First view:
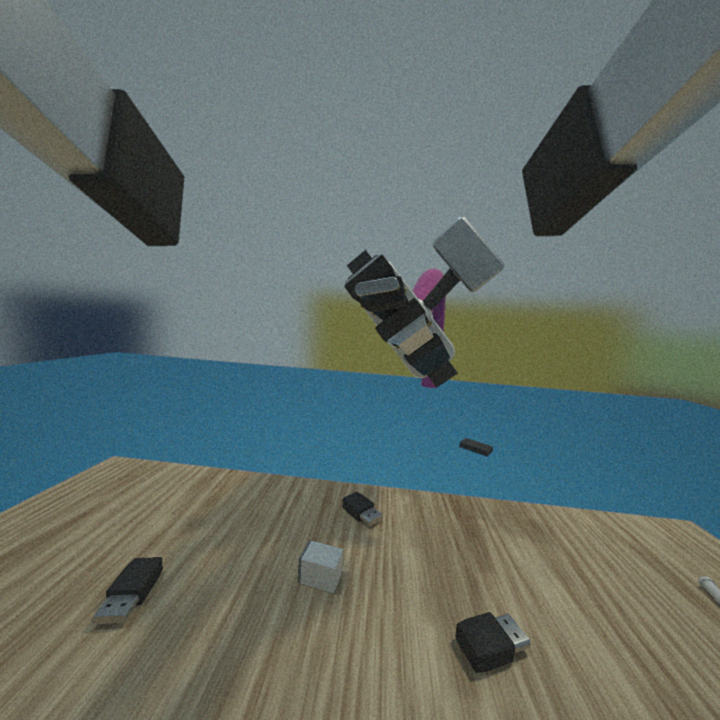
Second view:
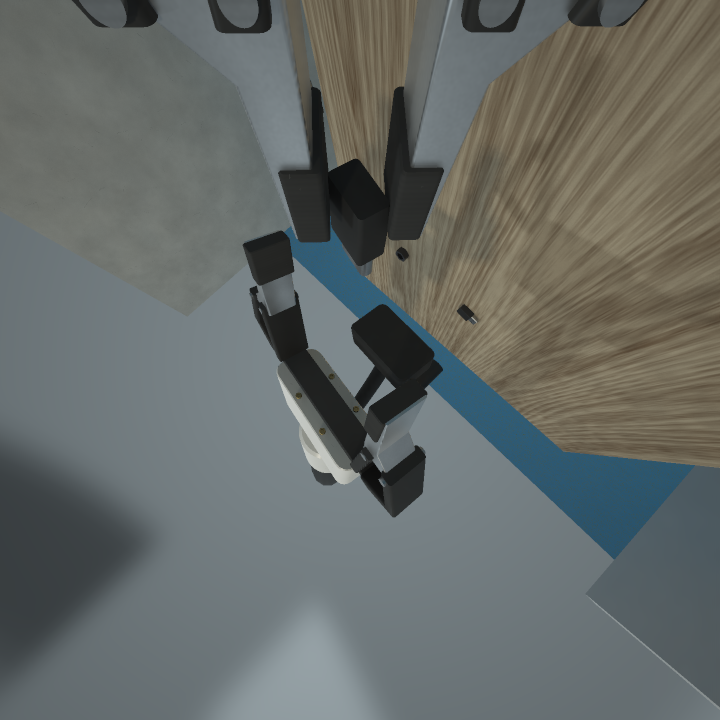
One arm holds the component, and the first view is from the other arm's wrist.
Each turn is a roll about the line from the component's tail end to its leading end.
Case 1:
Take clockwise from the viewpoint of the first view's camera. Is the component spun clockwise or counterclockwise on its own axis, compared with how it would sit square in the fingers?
Clockwise
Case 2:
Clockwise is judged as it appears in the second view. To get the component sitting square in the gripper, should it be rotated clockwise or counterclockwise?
Clockwise
